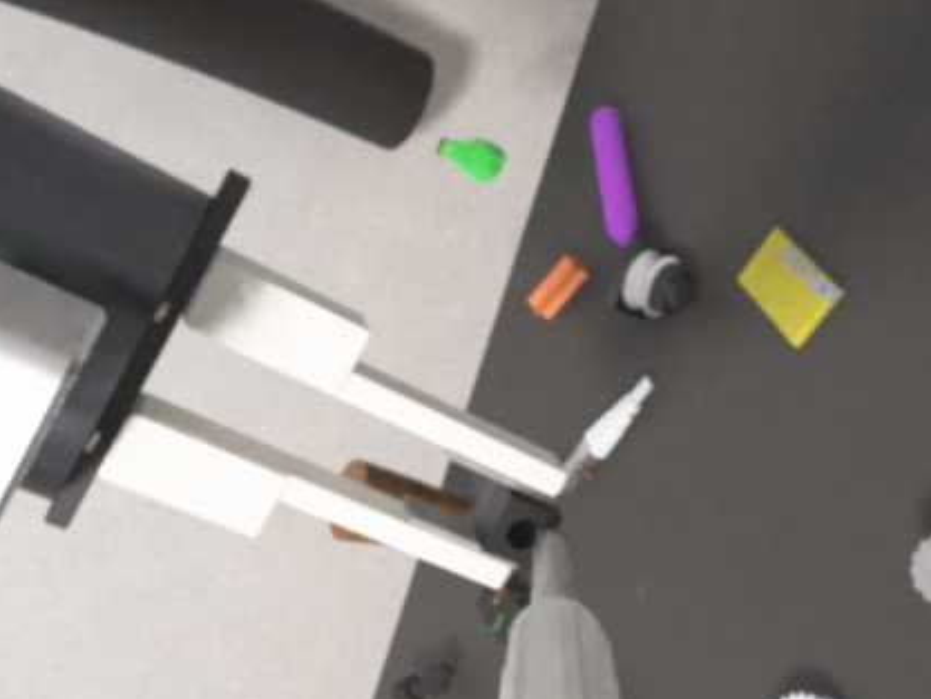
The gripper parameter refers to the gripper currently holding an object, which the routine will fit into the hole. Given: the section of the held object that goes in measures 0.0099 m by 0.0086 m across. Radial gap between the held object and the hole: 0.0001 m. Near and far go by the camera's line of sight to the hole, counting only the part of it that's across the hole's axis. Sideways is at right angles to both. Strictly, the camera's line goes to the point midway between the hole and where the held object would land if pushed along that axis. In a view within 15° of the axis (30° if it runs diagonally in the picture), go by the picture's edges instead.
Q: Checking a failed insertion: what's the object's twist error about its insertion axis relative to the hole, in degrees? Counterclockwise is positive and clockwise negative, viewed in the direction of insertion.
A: 10°
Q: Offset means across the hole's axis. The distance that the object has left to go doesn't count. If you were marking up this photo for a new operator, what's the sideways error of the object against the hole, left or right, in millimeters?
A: Right, 6 mm
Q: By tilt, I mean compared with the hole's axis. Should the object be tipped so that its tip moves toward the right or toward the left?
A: Its tip should move toward the left.
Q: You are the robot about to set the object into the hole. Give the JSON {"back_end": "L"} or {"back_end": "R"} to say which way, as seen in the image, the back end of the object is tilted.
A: {"back_end": "L"}
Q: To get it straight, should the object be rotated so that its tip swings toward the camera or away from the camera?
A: Toward the camera
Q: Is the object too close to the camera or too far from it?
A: Too far
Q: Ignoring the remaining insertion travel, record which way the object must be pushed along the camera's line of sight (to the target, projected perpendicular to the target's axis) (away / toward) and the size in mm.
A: Toward, 5 mm
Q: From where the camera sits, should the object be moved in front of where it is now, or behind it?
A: in front
